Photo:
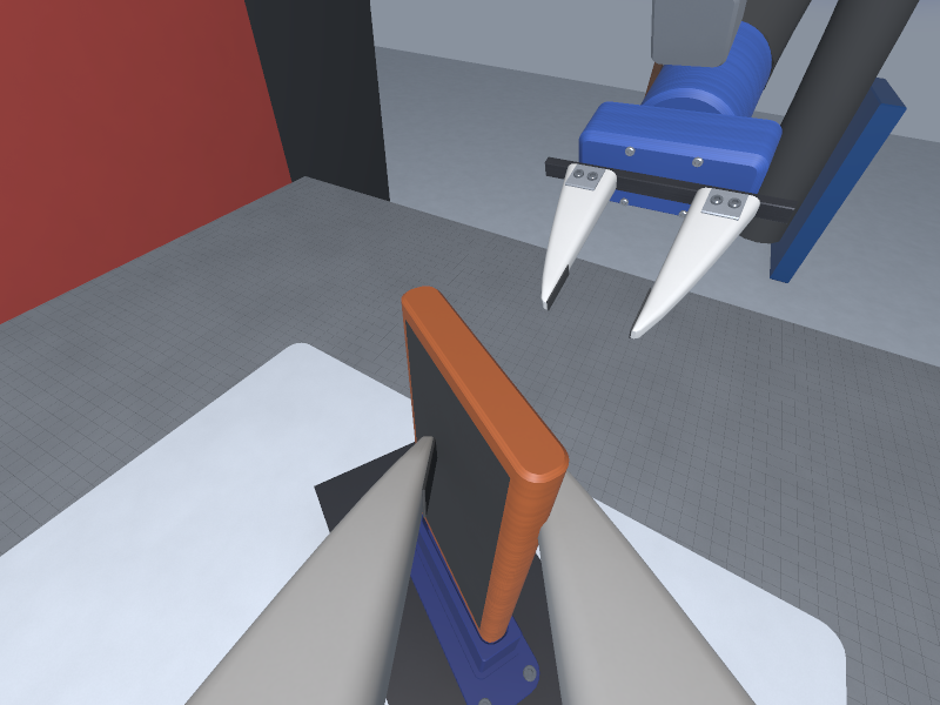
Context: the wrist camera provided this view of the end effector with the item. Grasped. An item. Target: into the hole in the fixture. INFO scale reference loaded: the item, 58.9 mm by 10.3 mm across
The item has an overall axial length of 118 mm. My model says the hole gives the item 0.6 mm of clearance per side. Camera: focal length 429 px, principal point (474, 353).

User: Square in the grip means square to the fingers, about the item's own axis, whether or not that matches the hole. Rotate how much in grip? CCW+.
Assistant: -30°
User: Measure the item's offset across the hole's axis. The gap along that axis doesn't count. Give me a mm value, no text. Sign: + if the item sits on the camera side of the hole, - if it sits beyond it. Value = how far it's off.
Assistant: 3.0
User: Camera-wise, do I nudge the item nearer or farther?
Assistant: farther
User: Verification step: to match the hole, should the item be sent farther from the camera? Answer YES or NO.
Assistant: YES
